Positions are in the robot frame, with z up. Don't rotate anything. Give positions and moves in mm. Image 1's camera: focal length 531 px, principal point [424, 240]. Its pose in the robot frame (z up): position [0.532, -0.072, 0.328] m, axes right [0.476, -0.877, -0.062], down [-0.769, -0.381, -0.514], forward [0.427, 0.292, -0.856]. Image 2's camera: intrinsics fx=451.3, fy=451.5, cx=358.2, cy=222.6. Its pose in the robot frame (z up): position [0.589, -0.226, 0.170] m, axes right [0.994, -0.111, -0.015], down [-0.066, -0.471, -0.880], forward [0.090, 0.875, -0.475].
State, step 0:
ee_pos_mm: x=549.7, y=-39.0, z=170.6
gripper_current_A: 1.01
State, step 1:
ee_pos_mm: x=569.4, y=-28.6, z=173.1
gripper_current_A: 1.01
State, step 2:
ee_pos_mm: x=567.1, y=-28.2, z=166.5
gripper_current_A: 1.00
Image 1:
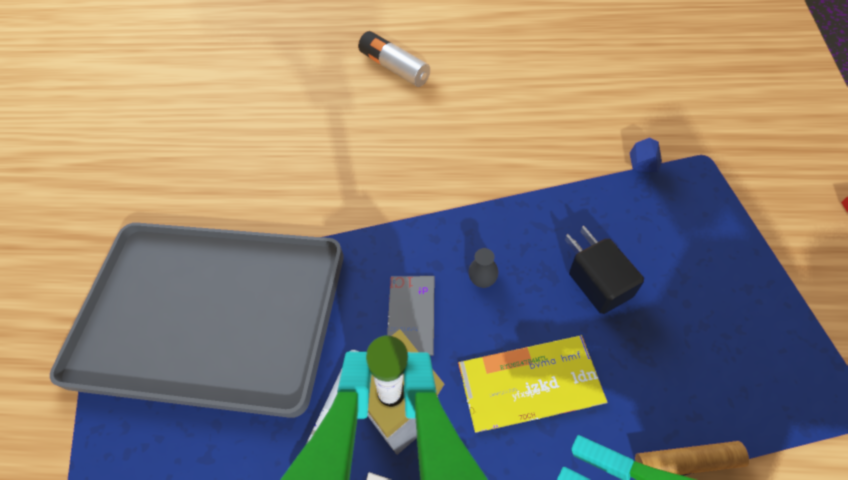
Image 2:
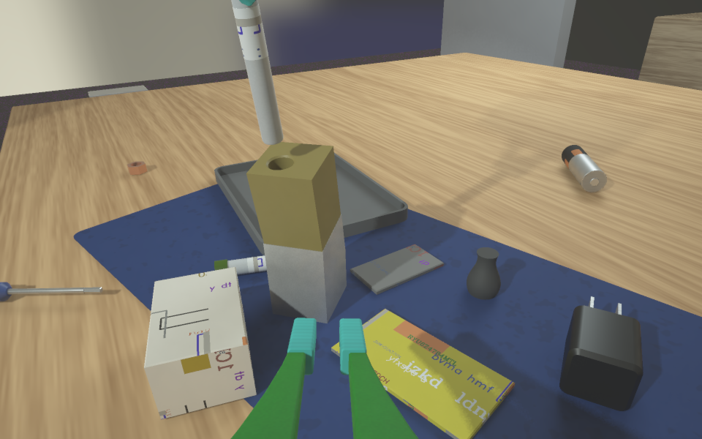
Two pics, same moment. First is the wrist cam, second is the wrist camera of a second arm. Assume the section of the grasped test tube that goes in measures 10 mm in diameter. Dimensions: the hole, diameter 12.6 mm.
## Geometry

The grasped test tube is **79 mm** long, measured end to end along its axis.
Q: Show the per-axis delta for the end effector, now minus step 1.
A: x=-2.3, y=0.4, z=-6.6
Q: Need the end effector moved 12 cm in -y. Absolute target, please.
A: x=567.1, y=-148.2, z=166.5
